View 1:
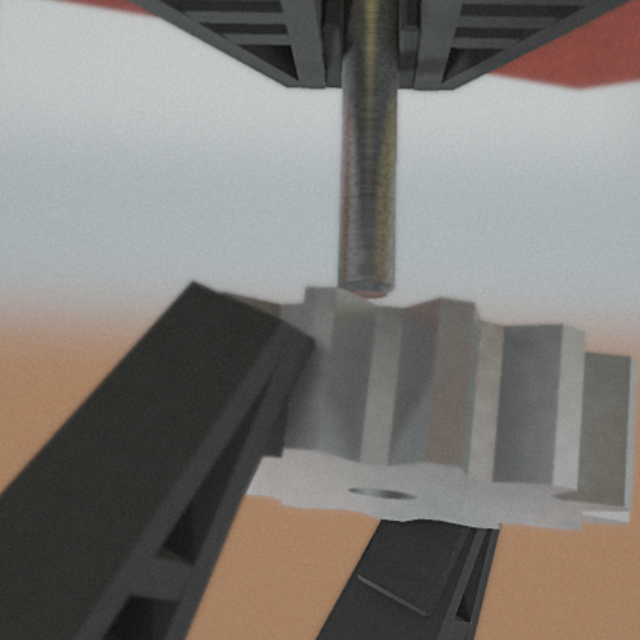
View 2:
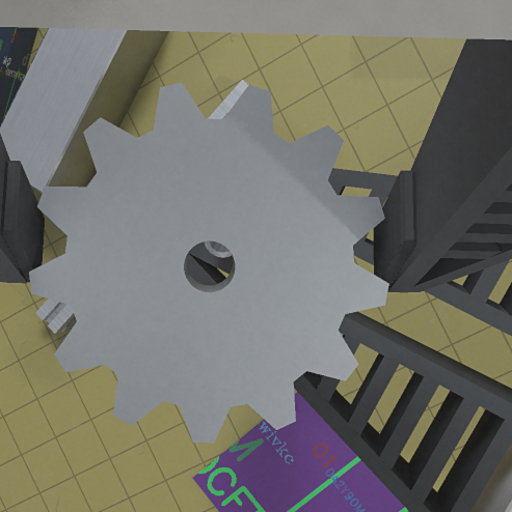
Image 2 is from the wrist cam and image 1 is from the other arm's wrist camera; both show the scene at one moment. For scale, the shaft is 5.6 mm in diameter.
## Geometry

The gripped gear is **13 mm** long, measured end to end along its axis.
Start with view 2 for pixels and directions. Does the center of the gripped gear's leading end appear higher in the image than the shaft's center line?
No

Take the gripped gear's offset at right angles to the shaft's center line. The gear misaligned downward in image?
Yes

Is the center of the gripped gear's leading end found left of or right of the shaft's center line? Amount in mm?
Left, 1 mm

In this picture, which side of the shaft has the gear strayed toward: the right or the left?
It has strayed toward the left.

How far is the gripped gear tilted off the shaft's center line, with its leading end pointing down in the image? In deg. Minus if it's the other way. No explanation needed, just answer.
3

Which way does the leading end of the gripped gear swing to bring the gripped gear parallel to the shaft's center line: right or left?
Right

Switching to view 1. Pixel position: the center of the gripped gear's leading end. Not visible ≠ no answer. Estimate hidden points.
(397, 357)

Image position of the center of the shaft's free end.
(366, 295)

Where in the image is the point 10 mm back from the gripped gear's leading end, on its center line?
(386, 463)

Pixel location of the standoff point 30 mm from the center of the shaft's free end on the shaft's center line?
(360, 624)

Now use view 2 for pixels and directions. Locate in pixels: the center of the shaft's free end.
(222, 238)

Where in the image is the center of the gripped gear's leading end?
(209, 261)

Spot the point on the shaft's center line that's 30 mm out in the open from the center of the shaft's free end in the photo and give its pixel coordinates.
(199, 259)

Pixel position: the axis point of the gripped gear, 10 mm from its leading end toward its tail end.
(209, 265)

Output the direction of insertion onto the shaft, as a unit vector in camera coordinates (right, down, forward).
[0.10, -0.21, 0.97]

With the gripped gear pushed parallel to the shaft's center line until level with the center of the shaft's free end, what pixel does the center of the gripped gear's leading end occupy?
(213, 257)

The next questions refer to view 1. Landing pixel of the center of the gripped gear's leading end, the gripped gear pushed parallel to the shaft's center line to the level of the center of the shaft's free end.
(398, 295)

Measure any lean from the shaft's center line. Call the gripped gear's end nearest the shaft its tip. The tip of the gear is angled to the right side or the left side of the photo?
It is angled to the right side.

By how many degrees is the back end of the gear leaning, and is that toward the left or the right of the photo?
5°, toward the left.
